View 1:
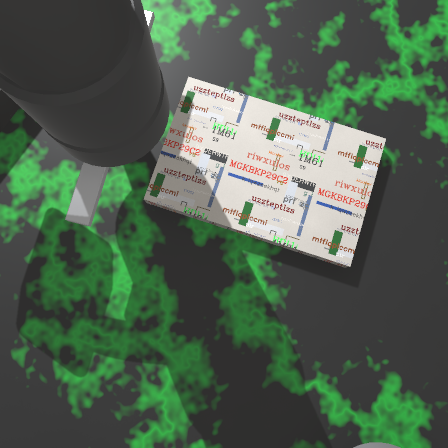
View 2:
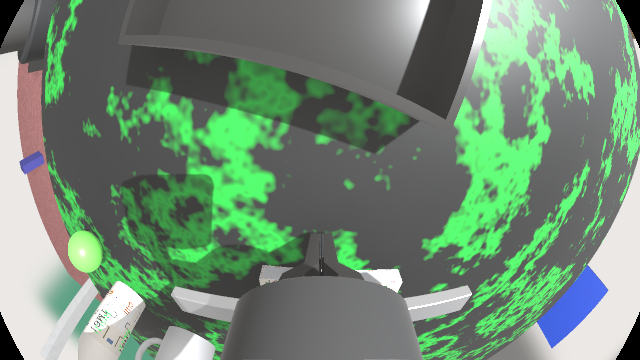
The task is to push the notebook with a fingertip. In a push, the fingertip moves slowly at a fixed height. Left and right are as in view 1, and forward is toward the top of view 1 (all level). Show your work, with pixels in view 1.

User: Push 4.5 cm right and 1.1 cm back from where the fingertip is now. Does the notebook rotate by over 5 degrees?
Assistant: Center of mass: (265, 171)
Path: (128, 140) to (194, 157)
Looking along the push, its line passes 0.2 cm right of the center of mass.
That leaves almost no lever to turn it.
Answer: No.
